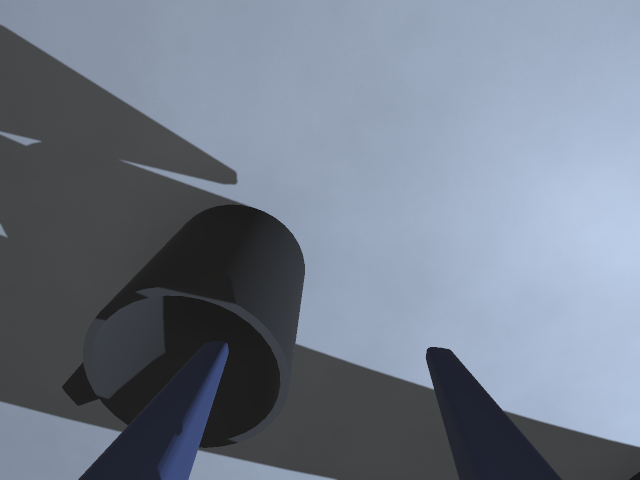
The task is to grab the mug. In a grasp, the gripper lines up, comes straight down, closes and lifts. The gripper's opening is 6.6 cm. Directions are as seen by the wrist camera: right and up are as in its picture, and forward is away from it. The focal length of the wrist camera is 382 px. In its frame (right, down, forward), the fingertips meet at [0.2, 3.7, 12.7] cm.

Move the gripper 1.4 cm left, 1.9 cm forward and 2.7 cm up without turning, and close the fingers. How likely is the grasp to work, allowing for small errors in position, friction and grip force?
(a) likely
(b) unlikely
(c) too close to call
b
